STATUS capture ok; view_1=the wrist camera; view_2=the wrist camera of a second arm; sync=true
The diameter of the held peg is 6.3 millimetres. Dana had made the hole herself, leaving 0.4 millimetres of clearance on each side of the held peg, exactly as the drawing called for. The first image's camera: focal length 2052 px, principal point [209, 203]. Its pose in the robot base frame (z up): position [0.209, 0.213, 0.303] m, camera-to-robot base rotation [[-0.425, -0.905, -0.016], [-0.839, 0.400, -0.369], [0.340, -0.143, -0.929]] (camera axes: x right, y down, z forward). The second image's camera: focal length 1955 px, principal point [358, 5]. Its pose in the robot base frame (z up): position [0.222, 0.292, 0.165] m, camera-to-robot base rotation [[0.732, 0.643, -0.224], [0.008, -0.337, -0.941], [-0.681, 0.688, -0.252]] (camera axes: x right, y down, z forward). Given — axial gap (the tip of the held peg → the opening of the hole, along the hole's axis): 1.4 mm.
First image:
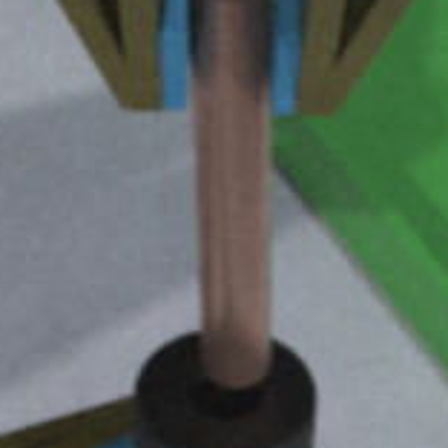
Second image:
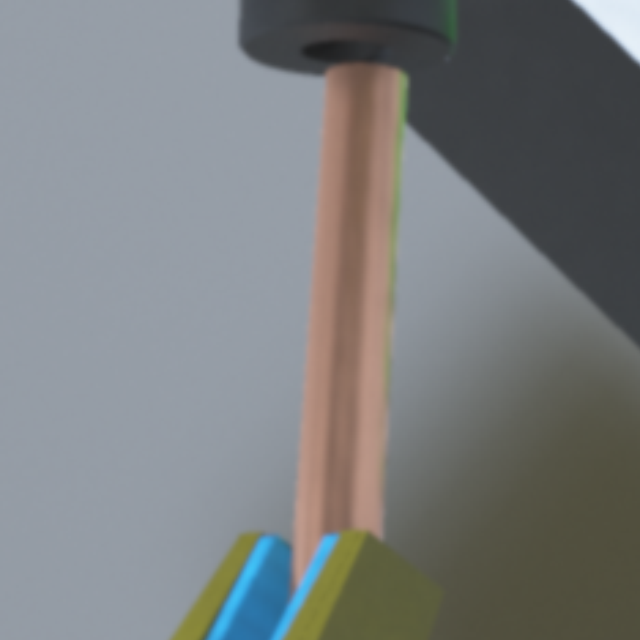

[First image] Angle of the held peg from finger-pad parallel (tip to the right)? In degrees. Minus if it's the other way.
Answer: +2
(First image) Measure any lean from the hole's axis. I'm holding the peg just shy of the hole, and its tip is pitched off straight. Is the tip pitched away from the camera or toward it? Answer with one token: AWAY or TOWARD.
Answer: AWAY
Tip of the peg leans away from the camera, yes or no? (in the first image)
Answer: Yes
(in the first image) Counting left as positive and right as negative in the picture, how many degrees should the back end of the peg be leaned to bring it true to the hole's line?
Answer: -2°
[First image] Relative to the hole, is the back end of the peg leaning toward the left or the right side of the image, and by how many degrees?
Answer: Toward the left side, 2 degrees
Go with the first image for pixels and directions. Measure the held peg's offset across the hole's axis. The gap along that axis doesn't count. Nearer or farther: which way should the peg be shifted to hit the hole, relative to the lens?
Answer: Nearer
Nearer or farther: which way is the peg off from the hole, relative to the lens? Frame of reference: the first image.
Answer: Farther
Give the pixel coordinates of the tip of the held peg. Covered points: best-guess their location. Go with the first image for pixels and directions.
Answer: [236, 360]
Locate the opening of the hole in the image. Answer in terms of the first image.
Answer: [225, 390]
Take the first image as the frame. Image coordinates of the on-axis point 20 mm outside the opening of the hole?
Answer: [230, 228]
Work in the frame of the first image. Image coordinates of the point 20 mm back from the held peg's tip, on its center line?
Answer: [233, 209]
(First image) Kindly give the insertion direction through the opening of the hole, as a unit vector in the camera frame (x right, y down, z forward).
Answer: [-0.01, 0.73, 0.68]
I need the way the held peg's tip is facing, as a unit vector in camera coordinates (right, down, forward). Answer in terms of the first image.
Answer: [0.02, 0.68, 0.73]
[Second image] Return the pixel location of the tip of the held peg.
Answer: [366, 76]
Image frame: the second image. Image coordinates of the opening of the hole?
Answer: [346, 52]
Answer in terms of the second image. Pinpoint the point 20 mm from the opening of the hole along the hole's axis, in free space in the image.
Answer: [341, 316]
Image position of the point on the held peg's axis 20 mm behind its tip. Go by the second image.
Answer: [350, 335]
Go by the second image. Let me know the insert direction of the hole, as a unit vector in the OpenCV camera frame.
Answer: [0.01, -0.96, 0.28]
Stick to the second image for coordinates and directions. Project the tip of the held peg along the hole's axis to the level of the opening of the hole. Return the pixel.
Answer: [366, 59]
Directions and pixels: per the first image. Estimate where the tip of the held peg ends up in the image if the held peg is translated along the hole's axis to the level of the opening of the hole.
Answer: [235, 370]
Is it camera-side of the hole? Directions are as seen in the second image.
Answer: No.
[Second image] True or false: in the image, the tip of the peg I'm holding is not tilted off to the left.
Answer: True
